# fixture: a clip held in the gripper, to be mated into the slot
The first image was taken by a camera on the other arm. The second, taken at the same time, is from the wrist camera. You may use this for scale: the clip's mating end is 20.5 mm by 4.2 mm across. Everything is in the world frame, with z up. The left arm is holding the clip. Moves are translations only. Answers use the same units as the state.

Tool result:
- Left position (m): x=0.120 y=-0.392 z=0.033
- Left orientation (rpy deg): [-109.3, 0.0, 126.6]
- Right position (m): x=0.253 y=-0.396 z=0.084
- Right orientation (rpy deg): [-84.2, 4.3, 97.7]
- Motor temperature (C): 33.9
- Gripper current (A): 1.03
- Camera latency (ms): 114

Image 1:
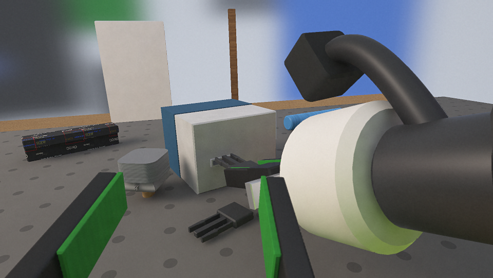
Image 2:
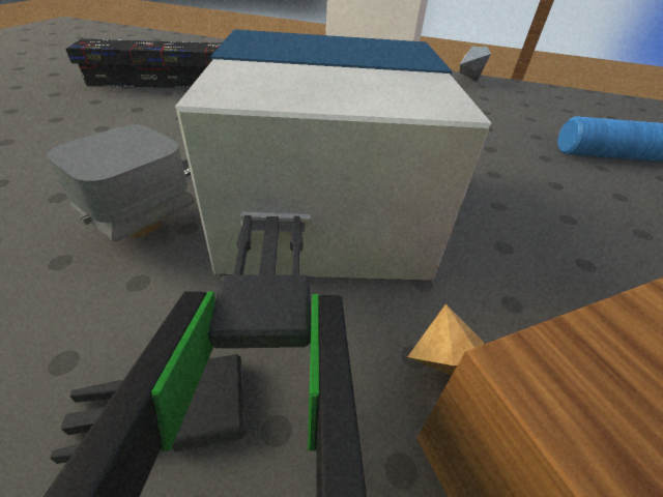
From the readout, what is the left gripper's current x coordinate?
0.120 m
